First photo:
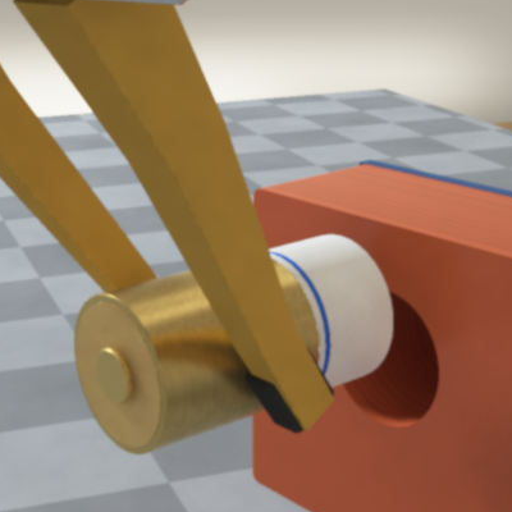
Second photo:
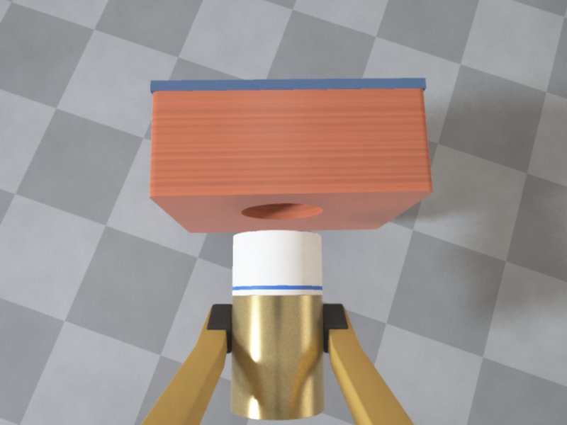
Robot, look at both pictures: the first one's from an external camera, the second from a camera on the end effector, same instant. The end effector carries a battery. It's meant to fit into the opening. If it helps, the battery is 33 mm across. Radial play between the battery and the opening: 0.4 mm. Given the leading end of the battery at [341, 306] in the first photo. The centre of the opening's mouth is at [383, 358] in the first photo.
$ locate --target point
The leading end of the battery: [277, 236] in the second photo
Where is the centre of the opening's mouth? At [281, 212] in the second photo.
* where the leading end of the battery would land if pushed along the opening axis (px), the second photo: [276, 204]
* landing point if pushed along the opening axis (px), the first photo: [378, 294]
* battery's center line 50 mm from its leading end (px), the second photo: [277, 375]
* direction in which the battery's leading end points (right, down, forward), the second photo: [0.00, -0.98, 0.19]
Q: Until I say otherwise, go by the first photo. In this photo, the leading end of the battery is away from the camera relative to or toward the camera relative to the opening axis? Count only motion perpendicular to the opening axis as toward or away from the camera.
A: toward
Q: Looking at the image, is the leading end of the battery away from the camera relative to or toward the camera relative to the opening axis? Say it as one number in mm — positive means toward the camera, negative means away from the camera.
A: 5
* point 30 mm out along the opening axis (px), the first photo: [289, 392]
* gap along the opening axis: 12 mm
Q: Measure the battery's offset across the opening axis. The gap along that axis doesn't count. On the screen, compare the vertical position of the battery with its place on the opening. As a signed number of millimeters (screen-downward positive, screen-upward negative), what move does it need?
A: +14 mm
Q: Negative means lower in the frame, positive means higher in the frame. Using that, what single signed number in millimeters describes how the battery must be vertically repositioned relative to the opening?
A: -14 mm
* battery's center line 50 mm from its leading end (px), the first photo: [161, 361]
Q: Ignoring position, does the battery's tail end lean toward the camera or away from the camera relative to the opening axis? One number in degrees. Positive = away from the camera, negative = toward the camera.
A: 1
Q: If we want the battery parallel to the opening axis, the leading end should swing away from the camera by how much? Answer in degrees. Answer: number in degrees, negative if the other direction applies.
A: 1
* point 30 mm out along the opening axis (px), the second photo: [283, 285]
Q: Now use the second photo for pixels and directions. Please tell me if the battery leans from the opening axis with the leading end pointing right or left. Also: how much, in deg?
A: right, 1°
